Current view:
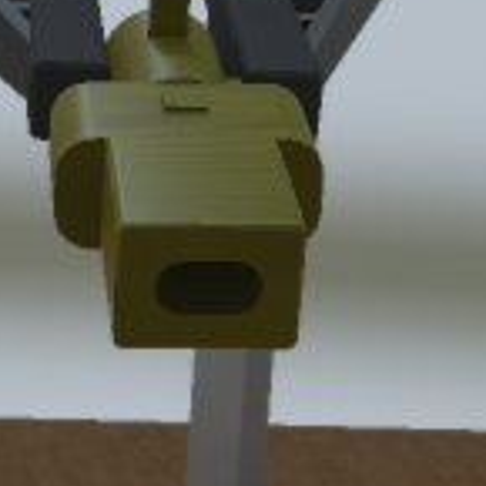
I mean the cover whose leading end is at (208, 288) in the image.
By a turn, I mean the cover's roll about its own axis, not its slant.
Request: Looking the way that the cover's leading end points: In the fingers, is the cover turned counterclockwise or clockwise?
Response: Clockwise
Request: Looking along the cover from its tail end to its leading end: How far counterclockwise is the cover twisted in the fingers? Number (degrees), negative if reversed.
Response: -2
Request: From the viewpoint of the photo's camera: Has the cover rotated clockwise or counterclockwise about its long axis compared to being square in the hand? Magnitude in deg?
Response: Counterclockwise, 2 deg
